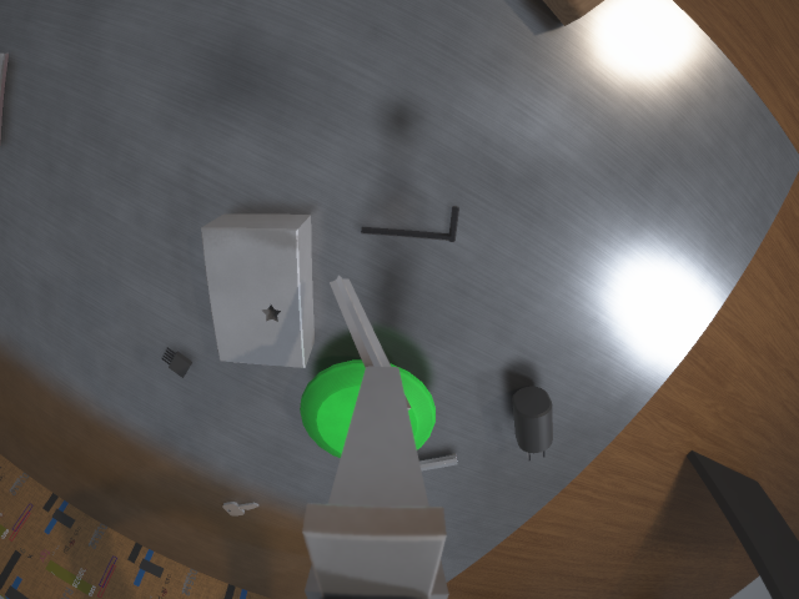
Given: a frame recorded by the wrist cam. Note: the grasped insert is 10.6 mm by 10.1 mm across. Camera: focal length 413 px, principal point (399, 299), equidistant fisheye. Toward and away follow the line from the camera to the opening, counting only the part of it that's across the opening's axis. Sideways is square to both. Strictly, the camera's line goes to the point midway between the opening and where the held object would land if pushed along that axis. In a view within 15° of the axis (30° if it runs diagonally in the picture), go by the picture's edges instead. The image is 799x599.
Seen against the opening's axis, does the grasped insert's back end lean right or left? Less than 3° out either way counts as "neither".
Right

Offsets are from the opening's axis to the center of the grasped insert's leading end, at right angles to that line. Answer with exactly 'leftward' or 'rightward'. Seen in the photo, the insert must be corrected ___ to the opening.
leftward

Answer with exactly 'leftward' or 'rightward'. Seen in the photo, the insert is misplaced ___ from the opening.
rightward

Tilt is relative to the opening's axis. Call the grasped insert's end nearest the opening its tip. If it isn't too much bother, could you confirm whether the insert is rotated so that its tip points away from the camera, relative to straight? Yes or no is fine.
No

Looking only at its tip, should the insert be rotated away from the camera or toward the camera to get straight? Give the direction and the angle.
Away from the camera, 4.8°

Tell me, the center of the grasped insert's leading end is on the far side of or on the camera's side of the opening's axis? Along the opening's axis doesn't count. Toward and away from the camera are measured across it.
Camera's side

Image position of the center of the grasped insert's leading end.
(339, 282)

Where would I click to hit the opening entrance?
(271, 313)

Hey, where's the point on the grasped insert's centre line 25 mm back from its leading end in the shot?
(353, 314)

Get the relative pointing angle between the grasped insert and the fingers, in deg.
26.0

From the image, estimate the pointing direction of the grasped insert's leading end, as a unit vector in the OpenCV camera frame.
[-0.37, -0.64, 0.67]

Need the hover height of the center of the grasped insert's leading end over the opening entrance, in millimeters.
26

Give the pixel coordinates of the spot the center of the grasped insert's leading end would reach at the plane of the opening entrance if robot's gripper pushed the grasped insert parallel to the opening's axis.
(345, 265)
